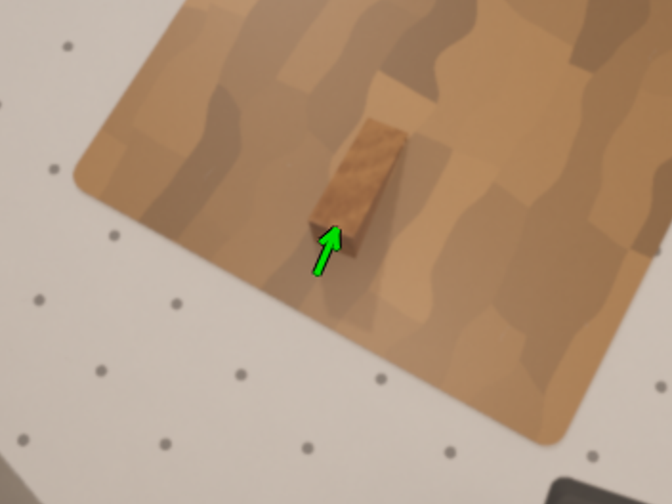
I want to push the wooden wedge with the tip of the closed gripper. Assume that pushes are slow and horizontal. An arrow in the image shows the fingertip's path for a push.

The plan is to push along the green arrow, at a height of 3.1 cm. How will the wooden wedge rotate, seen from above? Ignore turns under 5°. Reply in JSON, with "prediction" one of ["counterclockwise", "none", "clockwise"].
{"prediction": "none"}

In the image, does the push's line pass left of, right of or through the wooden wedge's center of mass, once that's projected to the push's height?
Through it

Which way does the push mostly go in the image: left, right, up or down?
up

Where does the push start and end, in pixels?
From (317, 272) to (335, 230)
